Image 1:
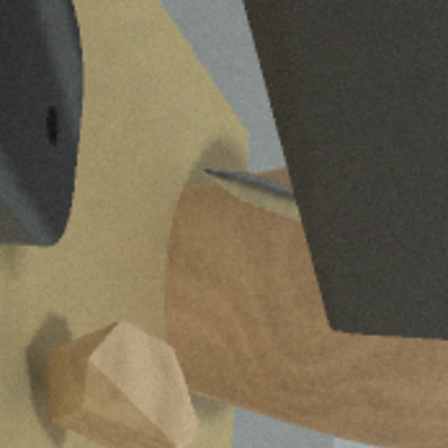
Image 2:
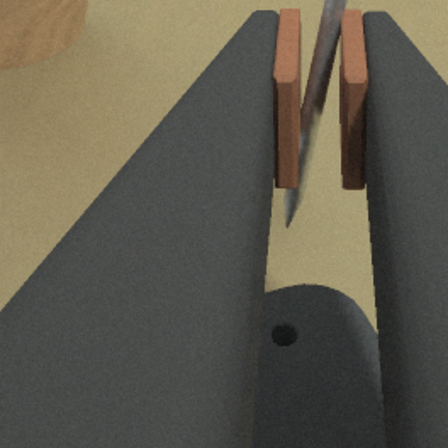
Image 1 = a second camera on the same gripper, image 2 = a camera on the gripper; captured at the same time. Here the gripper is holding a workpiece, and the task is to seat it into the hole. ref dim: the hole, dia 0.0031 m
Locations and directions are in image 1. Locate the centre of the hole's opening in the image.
(53, 125)
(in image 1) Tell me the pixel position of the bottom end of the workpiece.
(204, 171)
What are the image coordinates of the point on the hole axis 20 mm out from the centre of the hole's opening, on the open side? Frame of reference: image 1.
(296, 140)
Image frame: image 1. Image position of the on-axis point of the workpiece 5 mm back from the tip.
(260, 191)
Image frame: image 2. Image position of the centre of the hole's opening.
(284, 334)
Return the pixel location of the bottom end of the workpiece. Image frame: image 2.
(286, 227)
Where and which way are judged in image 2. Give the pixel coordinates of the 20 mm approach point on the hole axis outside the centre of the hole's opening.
(282, 189)
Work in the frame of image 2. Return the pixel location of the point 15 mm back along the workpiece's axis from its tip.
(313, 105)
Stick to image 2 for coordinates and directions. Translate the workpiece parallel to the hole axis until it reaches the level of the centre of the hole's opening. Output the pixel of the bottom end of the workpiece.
(287, 309)
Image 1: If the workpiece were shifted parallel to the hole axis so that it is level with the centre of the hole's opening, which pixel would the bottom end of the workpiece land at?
(63, 162)
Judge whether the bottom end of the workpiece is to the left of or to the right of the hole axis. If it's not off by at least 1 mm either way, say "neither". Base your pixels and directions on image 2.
neither
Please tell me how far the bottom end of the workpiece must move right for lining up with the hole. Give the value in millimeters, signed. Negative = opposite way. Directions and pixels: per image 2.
-0.4
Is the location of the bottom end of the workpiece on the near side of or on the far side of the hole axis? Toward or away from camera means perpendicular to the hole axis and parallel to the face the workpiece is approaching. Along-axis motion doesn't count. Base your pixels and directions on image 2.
far side
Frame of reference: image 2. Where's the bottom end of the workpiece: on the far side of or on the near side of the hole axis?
far side
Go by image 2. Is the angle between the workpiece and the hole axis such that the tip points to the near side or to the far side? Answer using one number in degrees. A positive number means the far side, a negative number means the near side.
-10
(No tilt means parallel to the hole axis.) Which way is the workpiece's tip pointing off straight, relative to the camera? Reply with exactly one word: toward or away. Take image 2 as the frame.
toward
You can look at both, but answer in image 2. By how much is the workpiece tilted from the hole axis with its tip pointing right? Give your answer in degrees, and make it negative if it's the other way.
-12
